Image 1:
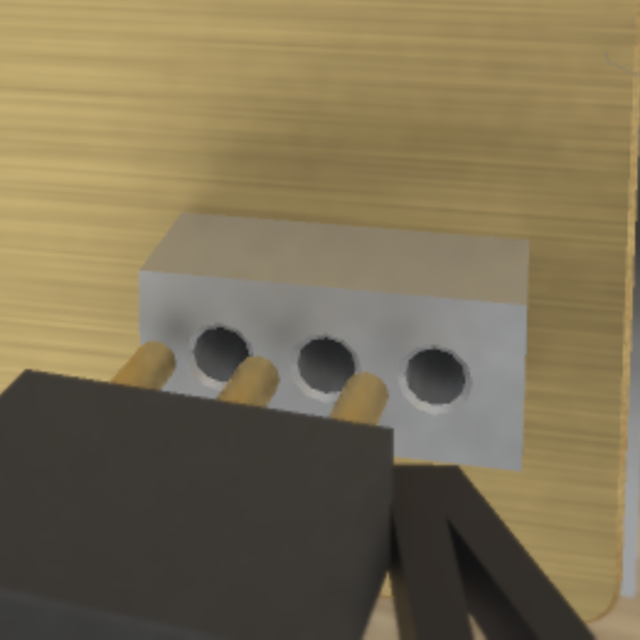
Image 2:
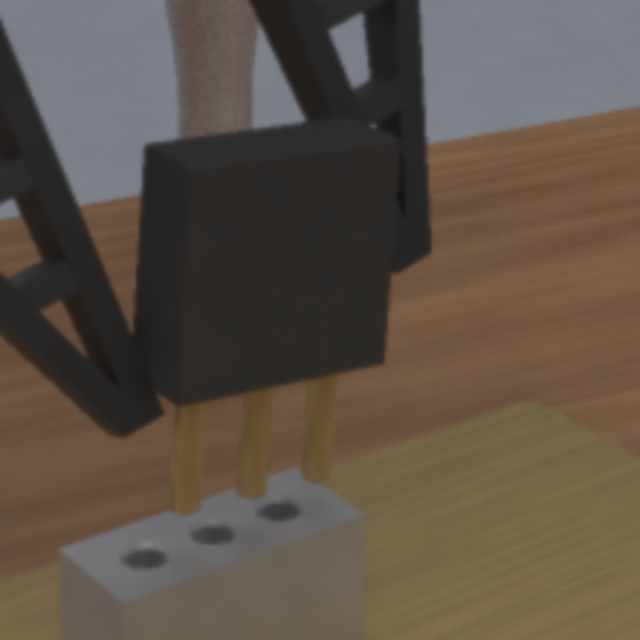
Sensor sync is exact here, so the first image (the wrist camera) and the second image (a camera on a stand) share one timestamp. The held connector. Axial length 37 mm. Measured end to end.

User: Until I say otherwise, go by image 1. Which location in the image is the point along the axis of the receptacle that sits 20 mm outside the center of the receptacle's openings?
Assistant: (279, 501)

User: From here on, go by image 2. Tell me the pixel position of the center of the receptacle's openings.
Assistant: (213, 531)

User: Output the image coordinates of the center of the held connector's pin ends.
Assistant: (251, 492)

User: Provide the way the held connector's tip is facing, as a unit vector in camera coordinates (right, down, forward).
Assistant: [-0.07, 0.99, 0.14]

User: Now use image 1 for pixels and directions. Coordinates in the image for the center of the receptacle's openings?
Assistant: (325, 368)

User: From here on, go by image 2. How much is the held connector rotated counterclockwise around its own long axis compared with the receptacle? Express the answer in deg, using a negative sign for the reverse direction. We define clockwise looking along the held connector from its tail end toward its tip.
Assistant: 0

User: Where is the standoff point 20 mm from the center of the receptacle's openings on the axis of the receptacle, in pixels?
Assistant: (211, 348)

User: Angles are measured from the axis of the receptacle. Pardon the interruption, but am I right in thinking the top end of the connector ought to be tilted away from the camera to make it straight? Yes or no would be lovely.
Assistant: No

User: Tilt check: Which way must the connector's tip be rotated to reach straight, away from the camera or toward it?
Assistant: The tip must be rotated 4° away from the camera.

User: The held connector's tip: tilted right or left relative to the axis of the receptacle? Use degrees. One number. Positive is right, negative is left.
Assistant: -4

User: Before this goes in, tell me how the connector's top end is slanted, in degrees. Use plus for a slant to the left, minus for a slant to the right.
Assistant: -4°

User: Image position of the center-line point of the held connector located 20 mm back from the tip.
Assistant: (263, 305)

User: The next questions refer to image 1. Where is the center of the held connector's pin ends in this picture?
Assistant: (258, 376)

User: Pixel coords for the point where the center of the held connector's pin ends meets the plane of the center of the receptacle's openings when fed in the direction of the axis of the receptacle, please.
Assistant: (266, 359)

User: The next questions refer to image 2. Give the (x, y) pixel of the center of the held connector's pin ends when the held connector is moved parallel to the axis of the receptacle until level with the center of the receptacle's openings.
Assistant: (251, 519)

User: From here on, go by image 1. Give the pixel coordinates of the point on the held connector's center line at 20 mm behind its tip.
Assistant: (167, 513)

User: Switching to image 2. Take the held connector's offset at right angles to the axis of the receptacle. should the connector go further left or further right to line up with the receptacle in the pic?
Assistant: further left

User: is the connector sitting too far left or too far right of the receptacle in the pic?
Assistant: too far right

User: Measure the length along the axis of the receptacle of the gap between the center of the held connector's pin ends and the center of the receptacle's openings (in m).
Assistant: 0.0030 m

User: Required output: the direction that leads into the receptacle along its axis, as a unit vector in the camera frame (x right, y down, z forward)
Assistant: [0.00, 0.98, 0.21]
